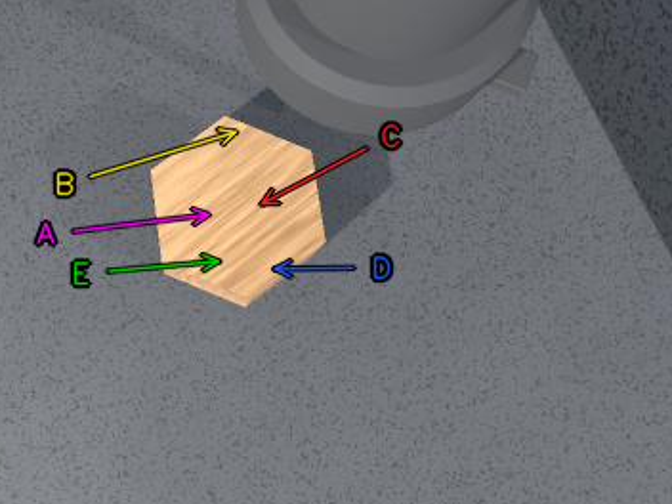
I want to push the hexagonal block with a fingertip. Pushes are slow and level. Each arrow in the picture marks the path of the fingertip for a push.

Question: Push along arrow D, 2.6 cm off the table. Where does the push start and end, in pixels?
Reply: From [353, 267] to [275, 268]

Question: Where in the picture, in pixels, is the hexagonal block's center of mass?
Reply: [235, 214]

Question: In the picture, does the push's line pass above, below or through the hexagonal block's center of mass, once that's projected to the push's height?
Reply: Below it

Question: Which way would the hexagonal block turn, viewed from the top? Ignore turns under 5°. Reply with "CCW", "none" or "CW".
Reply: CW
